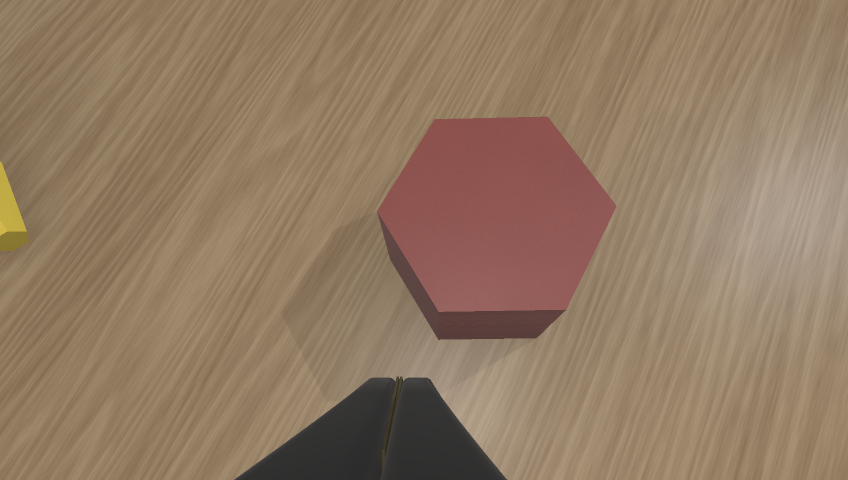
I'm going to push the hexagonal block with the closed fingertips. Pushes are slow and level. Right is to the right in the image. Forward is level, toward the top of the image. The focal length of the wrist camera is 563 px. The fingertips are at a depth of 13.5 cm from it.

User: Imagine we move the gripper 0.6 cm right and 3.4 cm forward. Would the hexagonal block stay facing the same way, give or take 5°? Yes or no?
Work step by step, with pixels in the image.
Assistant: The push goes from (399, 396) to (425, 261).
In the image, it goes mostly up.
The center of mass is at (489, 236). Projected to the push's height, it's at (493, 218).
The push's line passes left of the center of mass.
Pushing up, left of the center of mass, turns it clockwise.
Answer: No

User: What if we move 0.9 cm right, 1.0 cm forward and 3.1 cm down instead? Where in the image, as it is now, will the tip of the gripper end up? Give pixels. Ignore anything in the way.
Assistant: (438, 366)

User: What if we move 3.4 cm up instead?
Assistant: (388, 384)

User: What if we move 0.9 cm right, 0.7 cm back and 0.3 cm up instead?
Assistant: (439, 427)

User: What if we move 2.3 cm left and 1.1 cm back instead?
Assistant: (301, 446)

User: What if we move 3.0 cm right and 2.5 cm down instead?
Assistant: (512, 401)
